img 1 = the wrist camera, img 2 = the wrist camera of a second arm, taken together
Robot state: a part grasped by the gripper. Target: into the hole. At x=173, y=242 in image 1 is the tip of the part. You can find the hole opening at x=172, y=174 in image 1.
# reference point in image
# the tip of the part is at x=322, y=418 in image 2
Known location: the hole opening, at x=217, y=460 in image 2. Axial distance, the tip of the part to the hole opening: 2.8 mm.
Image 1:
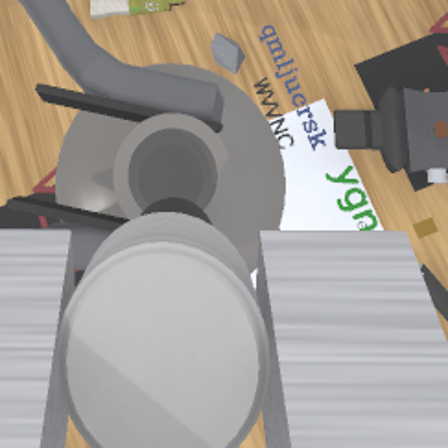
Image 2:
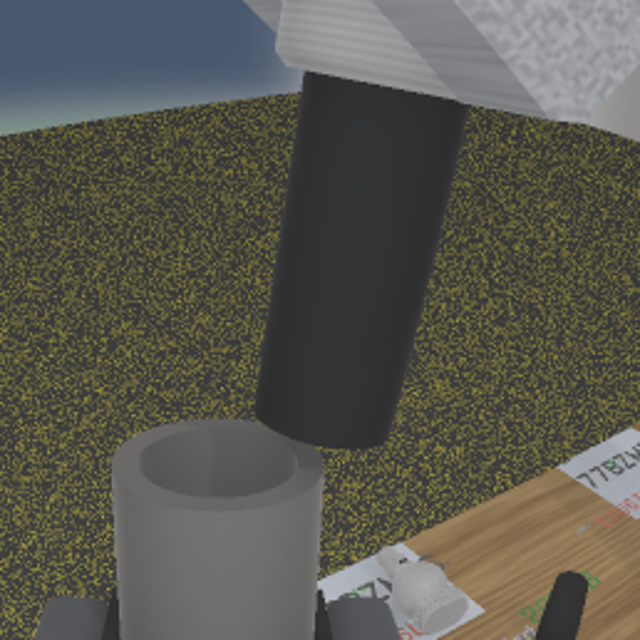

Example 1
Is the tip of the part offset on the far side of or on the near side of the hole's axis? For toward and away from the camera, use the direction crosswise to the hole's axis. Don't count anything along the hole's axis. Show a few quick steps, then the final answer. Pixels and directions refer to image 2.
Tip at x=322, y=418, hole at x=217, y=460
Gap along the axis ≈ 2.8 mm
Pushed straight in, it lands at x=320, y=451
Its miss has a component of 12.2 px to the far side
Scale that way ≈ 5.46 px/mm
Offset = 12.2 / 5.46 = 2.2 mm
Answer: Far side

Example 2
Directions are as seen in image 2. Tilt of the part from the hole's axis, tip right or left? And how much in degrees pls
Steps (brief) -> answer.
Tip at x=322, y=418
20 mm back along its center line: x=372, y=166
If it were straight, that would be at x=332, y=162
The difference has a component of 40.6 px right
At about 13.74 px/mm, that's 40.6 / 13.74 = 3.0 mm
Its back end leans asin(3.0 / 20) = 9° that way, so its tip points left
Answer: 9° left

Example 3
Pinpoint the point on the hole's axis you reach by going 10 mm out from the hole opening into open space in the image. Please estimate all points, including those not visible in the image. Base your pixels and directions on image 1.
x=173, y=173

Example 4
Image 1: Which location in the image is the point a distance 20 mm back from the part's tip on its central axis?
x=169, y=284

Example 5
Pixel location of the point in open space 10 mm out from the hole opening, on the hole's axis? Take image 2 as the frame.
x=218, y=337

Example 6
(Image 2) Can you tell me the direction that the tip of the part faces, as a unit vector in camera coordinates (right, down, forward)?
[-0.16, 0.93, 0.34]

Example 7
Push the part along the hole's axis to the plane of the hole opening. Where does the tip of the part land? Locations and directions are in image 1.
x=173, y=240
